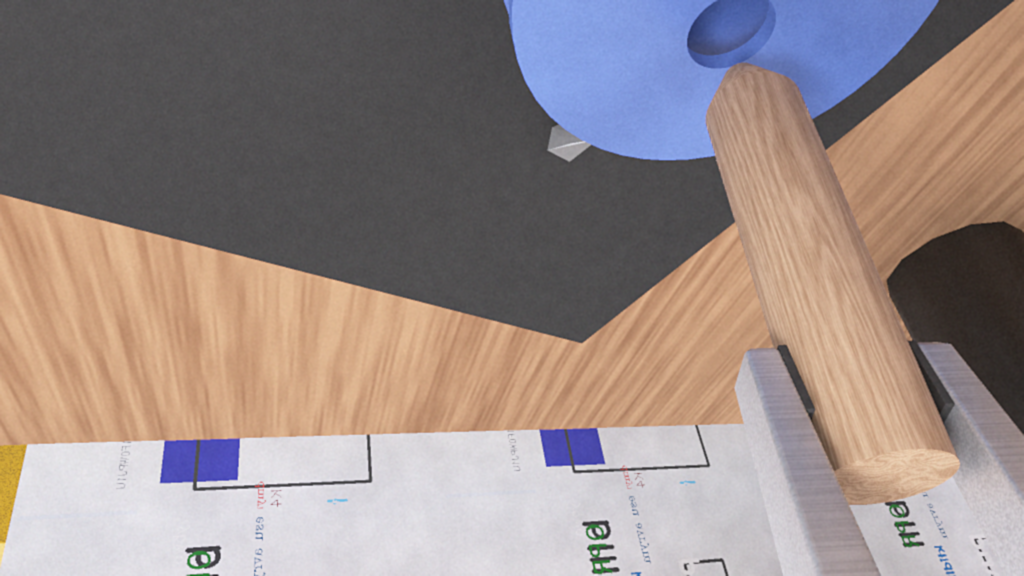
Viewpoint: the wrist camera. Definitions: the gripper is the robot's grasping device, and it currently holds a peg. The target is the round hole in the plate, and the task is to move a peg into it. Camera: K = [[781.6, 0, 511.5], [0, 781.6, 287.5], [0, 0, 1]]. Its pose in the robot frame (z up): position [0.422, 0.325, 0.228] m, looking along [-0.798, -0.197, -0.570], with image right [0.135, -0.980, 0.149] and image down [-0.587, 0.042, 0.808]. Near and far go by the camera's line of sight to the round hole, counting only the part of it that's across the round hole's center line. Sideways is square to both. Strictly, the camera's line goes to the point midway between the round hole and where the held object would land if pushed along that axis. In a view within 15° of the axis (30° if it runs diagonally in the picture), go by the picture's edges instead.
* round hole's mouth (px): (731, 32)
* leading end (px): (739, 75)
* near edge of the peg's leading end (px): (734, 64)
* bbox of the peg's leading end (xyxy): [723, 62, 755, 88]
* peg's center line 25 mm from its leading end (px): (762, 138)
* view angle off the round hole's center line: 43°
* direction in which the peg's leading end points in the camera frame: [-0.05, -0.79, 0.61]
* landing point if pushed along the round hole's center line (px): (727, 49)
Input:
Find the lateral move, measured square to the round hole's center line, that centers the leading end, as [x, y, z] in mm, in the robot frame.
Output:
[5.6, 0.9, 0.0]
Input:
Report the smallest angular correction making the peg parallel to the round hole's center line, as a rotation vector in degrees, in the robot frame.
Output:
[6, -1, 0]
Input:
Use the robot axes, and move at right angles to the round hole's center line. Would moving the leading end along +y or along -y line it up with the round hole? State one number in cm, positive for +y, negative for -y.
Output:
0.1
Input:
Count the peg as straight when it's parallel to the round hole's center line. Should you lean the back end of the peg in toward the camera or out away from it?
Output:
away
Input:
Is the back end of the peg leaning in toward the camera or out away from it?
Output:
toward
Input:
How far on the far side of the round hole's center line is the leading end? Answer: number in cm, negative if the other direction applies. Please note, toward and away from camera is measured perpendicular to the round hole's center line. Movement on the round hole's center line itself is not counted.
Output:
0.5
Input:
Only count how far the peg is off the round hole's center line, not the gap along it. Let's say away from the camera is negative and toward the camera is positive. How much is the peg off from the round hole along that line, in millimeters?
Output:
-5 mm
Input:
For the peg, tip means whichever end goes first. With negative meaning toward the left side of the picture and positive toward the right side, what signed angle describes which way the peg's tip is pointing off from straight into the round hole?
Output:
+4°
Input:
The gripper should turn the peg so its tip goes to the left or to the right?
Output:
So the tip goes to the left.
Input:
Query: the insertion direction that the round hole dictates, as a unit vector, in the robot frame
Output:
[0.00, 0.00, -1.00]
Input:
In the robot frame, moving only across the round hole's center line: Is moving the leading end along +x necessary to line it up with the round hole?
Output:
yes
